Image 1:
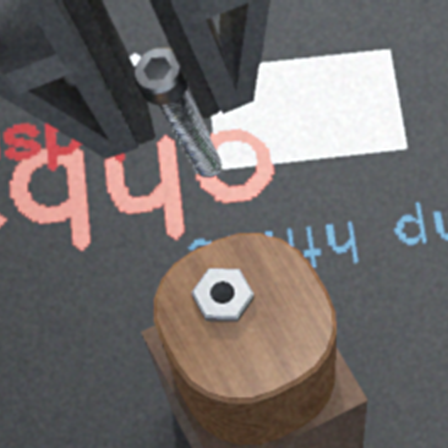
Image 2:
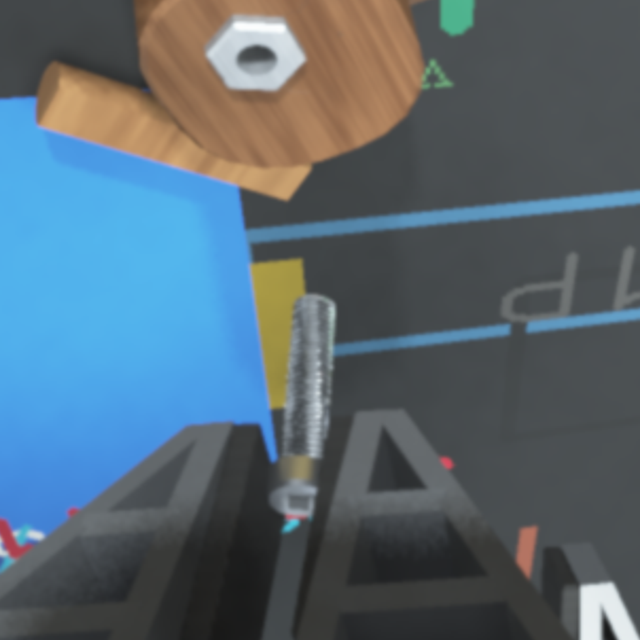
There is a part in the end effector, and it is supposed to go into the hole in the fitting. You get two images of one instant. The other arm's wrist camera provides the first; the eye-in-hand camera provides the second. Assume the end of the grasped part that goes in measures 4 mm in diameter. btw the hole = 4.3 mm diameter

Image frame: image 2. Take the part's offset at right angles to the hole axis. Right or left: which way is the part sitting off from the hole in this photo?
right

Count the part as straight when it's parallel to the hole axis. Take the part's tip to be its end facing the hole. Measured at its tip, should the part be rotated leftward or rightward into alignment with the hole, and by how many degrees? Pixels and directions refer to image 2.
Leftward, 11°

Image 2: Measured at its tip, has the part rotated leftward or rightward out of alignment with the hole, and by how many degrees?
Rightward, 11°

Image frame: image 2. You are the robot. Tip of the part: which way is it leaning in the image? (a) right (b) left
a

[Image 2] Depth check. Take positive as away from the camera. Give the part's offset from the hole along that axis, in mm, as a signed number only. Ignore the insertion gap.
-1

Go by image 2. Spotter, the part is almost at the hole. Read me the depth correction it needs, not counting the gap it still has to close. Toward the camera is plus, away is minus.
-1 mm

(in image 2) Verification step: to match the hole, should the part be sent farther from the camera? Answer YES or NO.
YES
